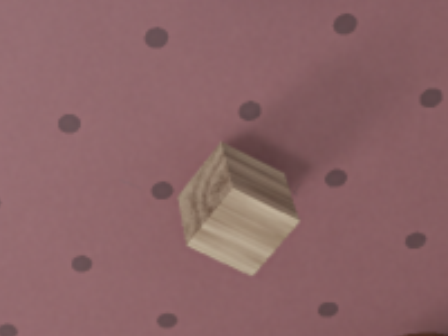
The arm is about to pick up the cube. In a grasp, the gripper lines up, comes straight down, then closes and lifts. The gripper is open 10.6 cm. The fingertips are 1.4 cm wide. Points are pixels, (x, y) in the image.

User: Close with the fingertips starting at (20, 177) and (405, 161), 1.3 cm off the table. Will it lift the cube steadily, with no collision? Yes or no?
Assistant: No
